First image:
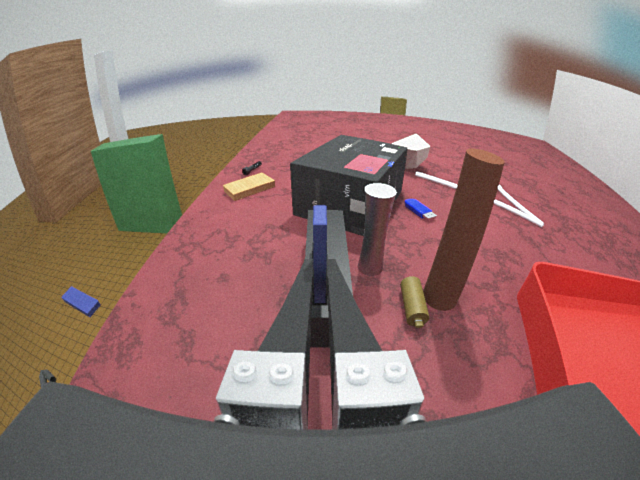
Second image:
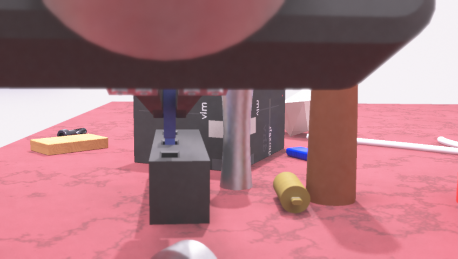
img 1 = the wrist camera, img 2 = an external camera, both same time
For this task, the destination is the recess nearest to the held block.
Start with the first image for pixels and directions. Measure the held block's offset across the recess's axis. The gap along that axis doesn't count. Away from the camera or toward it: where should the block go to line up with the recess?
Away from it
